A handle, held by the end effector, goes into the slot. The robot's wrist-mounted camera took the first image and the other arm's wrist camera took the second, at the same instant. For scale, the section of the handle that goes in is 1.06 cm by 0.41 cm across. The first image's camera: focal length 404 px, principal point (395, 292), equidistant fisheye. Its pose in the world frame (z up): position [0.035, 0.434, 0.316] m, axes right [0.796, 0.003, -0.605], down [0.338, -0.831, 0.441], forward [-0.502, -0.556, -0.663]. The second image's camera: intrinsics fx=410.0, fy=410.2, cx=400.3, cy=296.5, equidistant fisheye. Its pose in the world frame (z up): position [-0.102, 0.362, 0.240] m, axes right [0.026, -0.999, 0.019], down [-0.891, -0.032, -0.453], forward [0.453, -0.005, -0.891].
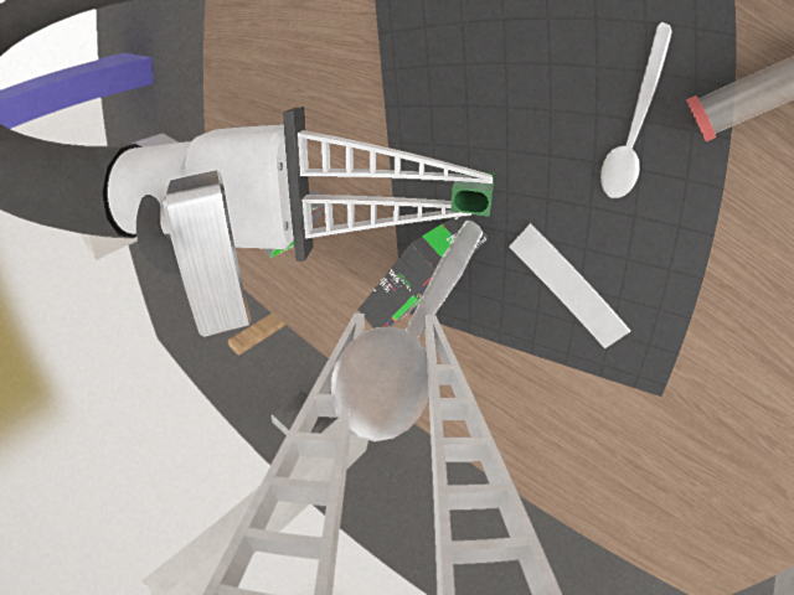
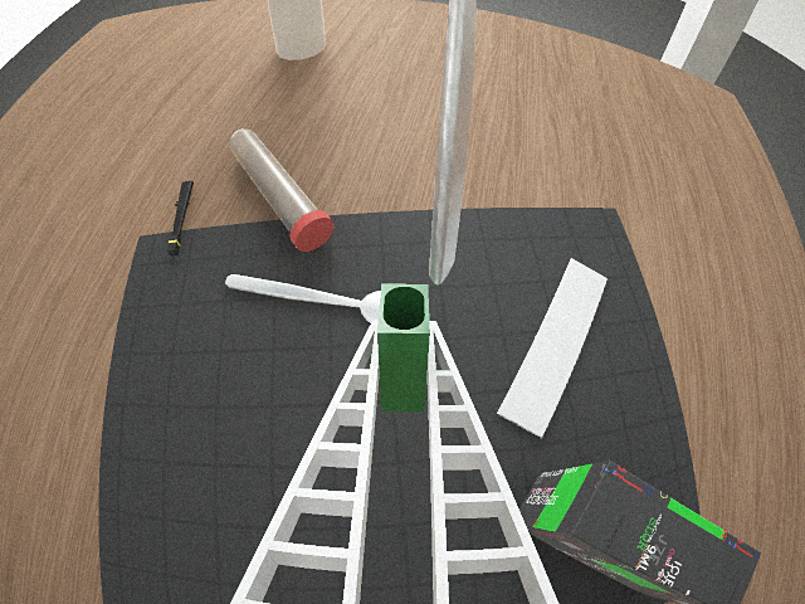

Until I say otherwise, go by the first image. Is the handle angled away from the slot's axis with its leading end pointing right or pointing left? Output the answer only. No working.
right
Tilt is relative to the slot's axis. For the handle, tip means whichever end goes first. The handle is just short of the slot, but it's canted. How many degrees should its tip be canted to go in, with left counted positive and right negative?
+6.8°
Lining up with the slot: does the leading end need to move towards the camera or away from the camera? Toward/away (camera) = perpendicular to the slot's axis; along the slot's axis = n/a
towards
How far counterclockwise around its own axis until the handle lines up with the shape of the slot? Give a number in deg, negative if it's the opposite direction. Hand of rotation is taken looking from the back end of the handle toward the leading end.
29.5
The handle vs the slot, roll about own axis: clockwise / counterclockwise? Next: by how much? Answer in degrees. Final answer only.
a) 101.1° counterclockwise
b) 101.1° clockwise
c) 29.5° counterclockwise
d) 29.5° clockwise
d
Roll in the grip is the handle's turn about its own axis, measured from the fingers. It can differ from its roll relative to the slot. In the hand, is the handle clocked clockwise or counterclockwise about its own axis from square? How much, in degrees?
clockwise, 29.3°
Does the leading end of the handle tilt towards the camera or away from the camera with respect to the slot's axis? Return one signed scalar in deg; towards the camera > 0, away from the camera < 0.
1.2
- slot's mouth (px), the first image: (471, 201)
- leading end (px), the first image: (474, 225)
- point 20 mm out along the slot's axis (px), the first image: (467, 214)
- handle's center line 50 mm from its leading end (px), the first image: (449, 269)
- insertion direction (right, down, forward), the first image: [0.26, -0.51, 0.82]
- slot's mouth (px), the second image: (404, 306)
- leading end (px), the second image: (440, 277)
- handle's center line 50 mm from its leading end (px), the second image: (456, 103)
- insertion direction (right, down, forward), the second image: [0.00, 0.76, 0.65]
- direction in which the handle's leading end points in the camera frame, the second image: [0.00, 0.67, 0.74]
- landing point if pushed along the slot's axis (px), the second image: (439, 299)
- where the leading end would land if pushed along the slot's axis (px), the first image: (476, 220)
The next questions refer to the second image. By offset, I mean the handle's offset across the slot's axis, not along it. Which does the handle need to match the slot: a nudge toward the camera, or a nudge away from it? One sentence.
It needs a nudge toward the camera.
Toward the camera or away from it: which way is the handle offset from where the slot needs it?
Away
